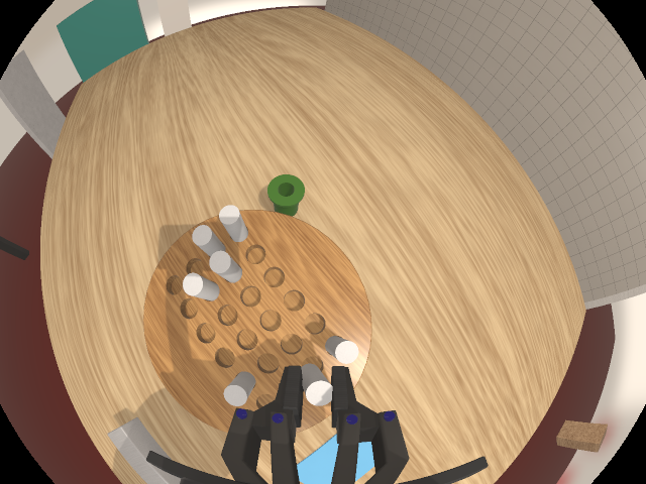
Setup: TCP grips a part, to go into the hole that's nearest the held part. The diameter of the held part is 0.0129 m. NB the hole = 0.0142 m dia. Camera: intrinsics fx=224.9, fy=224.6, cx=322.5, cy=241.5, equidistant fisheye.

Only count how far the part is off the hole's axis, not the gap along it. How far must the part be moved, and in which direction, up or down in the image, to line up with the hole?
2.4 mm up

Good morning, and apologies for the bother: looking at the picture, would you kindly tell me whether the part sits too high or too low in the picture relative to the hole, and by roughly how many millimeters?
Too low, by 2.4 mm

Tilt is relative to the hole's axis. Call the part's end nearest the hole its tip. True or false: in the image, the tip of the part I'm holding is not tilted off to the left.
False

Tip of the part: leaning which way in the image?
Left

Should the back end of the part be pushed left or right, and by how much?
Left, 2°

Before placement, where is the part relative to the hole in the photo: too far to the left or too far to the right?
It's too far to the left.
